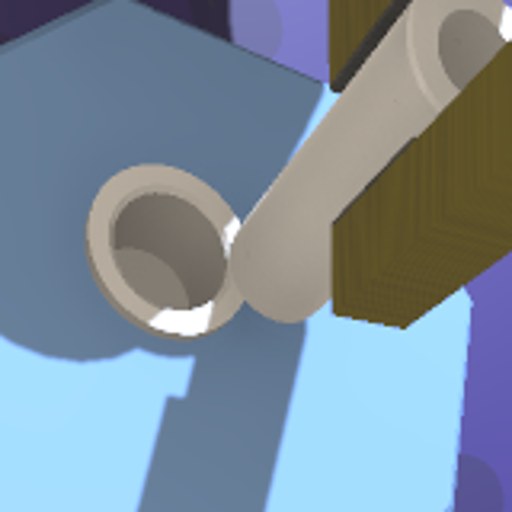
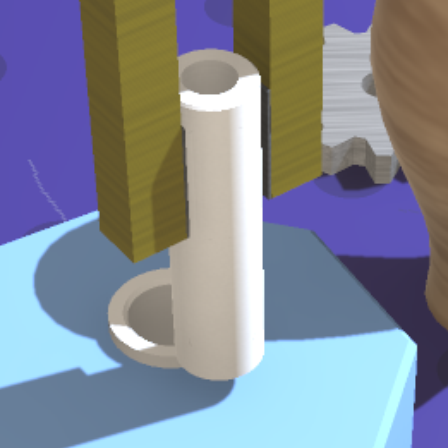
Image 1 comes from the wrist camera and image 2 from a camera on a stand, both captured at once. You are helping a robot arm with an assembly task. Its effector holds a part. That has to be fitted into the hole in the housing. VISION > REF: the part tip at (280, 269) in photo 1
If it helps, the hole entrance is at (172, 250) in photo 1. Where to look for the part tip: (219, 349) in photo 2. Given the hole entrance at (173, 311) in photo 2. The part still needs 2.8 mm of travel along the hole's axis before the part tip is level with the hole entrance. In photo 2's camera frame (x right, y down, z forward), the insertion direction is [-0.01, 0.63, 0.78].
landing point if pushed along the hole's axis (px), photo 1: (274, 275)
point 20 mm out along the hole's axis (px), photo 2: (168, 231)
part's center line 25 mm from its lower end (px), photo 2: (215, 247)

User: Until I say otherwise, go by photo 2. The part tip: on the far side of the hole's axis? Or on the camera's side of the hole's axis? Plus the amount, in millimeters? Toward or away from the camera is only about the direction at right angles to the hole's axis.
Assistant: 14 mm to the camera's side

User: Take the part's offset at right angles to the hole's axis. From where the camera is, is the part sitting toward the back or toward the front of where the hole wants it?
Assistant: front
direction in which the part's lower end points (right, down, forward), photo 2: [-0.01, 0.63, 0.78]
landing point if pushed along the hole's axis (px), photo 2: (220, 359)

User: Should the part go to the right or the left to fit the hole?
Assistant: It should go to the left.

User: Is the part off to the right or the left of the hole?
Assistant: It's off to the right.
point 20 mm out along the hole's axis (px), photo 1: (210, 193)
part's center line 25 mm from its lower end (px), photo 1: (342, 201)
